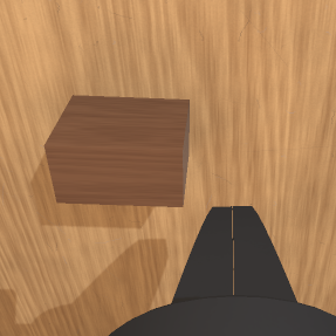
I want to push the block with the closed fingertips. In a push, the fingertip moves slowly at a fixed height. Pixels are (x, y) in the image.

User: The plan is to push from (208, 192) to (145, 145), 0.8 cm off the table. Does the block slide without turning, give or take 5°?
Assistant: No.
